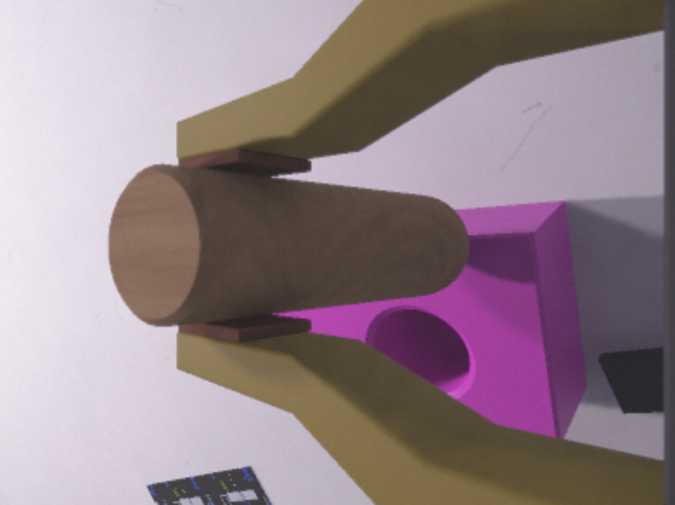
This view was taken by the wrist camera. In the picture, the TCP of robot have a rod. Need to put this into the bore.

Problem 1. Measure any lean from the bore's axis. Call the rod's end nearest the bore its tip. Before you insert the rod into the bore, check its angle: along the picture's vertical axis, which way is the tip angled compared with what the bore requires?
Down
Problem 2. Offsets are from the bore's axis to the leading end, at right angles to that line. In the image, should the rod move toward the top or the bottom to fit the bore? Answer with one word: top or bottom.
bottom
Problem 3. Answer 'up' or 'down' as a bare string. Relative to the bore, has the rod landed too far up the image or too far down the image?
up
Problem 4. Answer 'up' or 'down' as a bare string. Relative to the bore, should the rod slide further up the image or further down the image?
down
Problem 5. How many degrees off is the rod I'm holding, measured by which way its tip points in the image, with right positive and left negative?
8°
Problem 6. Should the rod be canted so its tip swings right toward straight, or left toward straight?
Left
